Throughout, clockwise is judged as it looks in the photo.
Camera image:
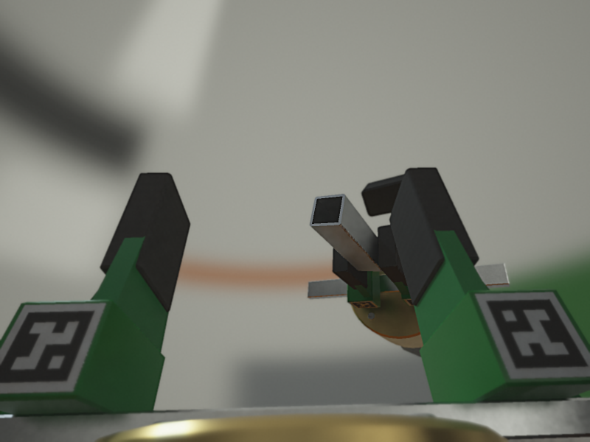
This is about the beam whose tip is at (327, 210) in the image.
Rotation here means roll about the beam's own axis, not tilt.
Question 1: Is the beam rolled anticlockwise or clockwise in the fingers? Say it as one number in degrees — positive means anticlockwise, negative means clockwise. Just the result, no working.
-7.7
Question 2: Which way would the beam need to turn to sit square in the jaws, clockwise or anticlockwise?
Anticlockwise
